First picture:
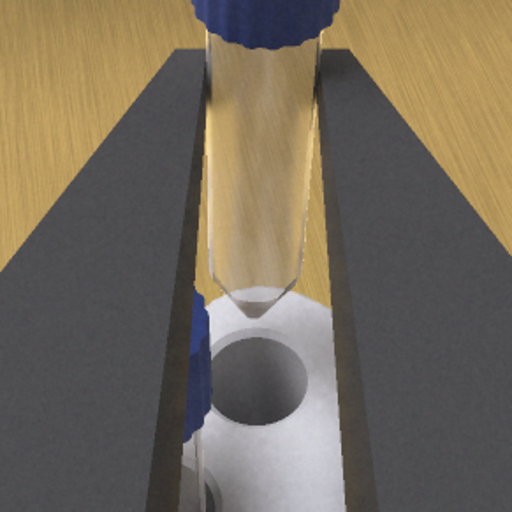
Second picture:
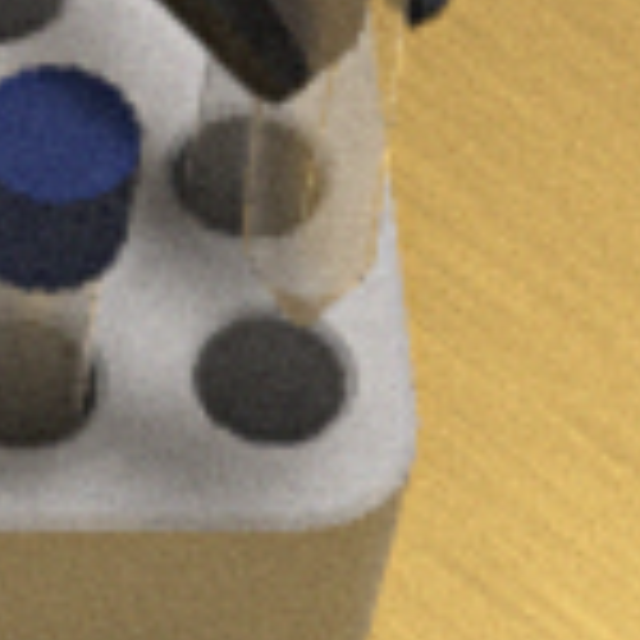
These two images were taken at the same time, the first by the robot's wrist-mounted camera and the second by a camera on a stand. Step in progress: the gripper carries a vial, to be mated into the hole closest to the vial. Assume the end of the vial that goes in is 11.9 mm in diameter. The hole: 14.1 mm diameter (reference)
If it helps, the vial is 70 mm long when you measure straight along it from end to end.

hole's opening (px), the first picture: [256, 376]
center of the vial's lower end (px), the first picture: [253, 309]
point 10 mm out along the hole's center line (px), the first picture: [256, 332]
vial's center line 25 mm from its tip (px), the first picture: [258, 190]
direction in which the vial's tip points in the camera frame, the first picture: [-0.03, 0.69, 0.72]
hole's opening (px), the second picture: [270, 375]
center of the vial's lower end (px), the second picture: [302, 313]
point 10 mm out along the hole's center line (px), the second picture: [283, 314]
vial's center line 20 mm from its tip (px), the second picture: [316, 178]
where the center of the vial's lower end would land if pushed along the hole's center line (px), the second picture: [286, 388]
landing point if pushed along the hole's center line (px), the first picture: [254, 364]
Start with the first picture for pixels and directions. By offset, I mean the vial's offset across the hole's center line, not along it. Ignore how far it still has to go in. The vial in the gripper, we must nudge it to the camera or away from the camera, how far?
To the camera, 2 mm.
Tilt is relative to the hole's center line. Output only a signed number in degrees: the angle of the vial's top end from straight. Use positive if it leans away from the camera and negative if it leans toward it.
-4
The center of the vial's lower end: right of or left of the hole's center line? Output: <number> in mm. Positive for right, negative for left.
0
